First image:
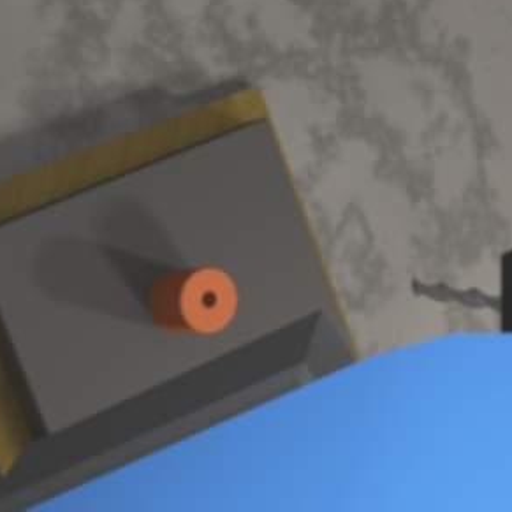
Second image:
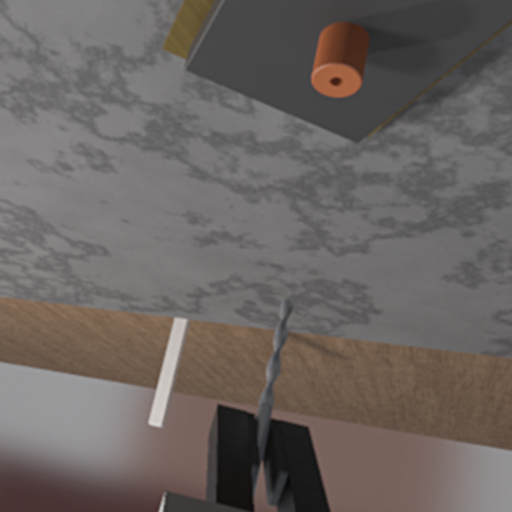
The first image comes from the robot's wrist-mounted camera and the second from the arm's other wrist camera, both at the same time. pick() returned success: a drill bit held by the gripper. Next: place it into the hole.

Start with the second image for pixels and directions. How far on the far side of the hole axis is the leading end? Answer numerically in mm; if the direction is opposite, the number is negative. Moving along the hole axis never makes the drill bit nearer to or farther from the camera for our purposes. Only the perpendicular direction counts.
2.6

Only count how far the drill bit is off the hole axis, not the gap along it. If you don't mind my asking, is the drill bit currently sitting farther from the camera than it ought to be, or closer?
farther

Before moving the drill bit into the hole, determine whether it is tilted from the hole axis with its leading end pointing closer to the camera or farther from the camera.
Farther

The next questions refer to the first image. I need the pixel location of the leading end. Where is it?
(415, 286)

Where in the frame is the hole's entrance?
(209, 299)

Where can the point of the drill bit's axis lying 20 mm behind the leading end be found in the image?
(479, 298)

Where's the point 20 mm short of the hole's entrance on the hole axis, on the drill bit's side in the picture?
(251, 297)

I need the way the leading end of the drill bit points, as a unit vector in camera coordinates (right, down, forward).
[-0.60, 0.05, 0.80]

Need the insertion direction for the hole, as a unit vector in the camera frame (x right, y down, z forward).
[-0.67, 0.18, 0.72]

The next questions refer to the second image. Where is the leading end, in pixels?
(288, 301)

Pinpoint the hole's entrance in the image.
(336, 81)

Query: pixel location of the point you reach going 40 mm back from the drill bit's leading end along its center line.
(260, 433)

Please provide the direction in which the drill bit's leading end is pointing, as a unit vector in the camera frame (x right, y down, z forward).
[0.26, -0.85, 0.45]

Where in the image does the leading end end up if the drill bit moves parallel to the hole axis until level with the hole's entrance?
(329, 86)

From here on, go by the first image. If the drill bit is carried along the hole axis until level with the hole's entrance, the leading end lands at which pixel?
(220, 296)

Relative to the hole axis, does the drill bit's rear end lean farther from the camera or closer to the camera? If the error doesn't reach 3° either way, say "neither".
Closer

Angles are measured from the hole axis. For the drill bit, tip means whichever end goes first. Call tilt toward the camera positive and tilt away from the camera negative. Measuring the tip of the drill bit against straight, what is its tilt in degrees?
-5°
